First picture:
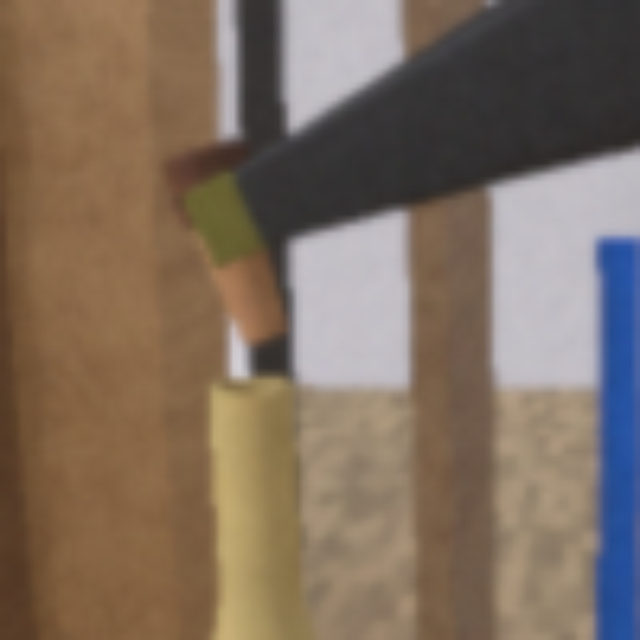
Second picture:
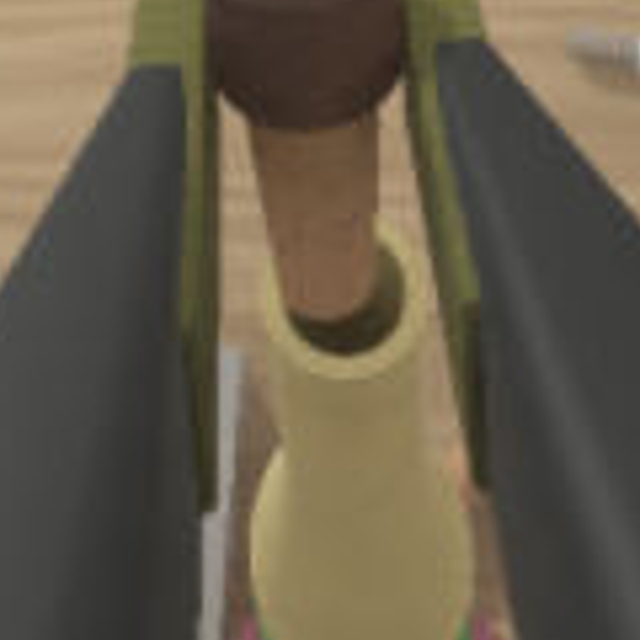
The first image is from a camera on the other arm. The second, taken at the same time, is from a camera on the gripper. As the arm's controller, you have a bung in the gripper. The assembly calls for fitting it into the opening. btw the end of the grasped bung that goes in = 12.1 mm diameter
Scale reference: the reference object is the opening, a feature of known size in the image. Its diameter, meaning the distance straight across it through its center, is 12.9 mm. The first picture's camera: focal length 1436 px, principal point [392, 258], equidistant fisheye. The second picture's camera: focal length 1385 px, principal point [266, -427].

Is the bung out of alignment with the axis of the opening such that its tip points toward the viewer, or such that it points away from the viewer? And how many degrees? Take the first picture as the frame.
3° toward

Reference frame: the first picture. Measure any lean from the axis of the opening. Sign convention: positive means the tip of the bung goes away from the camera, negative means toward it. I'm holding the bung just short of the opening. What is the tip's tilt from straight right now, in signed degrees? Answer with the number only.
-3

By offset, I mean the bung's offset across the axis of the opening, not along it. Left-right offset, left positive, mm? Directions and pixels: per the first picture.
-3 mm

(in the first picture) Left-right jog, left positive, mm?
3 mm

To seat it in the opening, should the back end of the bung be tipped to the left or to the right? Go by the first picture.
right

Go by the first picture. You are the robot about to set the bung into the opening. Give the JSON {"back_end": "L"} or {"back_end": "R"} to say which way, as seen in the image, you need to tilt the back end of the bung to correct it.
{"back_end": "R"}

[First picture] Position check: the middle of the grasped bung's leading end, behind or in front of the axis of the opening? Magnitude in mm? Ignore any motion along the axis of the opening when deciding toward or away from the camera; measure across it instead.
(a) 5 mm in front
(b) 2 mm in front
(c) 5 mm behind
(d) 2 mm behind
b

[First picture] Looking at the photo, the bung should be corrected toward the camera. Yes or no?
No

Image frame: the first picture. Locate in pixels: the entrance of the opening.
[251, 385]

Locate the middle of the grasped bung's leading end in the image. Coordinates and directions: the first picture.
[264, 336]

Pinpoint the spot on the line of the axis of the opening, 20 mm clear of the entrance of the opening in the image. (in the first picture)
[247, 287]

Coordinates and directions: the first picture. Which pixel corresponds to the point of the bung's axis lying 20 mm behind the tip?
[232, 240]

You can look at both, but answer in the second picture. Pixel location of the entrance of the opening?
[343, 289]

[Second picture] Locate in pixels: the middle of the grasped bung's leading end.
[326, 276]

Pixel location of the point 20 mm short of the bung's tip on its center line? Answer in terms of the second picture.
[312, 112]

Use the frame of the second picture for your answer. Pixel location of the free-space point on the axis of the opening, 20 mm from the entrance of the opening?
[336, 190]

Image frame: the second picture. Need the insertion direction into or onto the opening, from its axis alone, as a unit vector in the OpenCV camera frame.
[0.07, 0.78, 0.62]

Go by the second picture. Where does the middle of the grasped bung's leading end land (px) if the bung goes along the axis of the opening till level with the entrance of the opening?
[330, 324]

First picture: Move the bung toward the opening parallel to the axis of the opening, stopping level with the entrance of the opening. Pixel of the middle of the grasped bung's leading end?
[266, 387]
